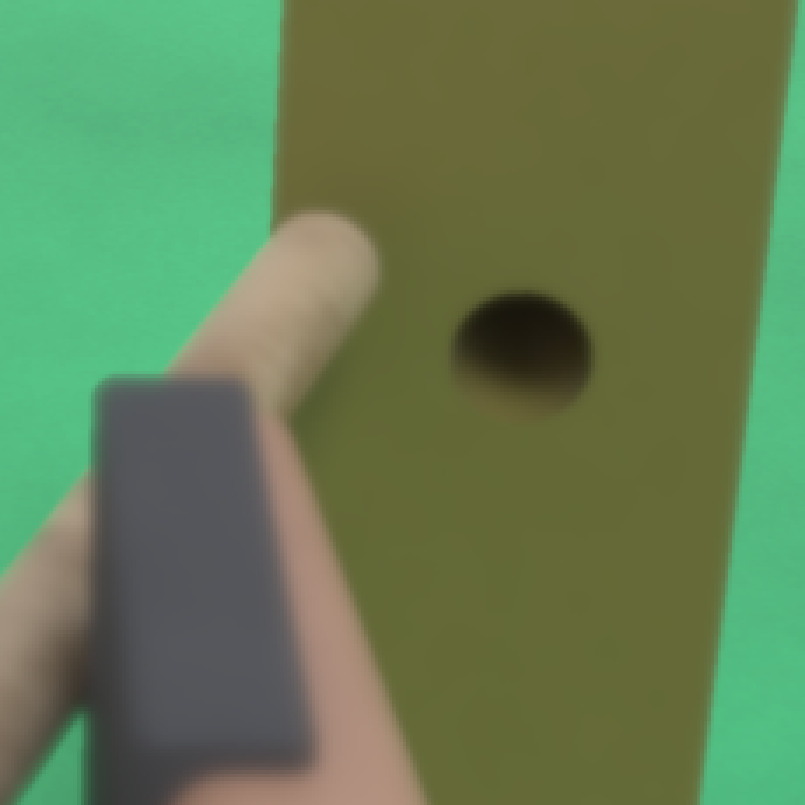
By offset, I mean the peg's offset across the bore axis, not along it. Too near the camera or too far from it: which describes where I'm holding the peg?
Too near the camera.
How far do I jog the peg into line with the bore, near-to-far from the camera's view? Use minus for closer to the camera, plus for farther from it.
+4 mm
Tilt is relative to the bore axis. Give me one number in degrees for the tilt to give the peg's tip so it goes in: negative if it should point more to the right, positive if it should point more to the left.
+10.7°
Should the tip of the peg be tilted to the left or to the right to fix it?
The tip should be tilted to the left.
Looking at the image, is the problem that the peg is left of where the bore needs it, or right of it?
It's left of it.
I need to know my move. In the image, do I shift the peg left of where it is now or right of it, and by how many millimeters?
Right of it, 9 mm
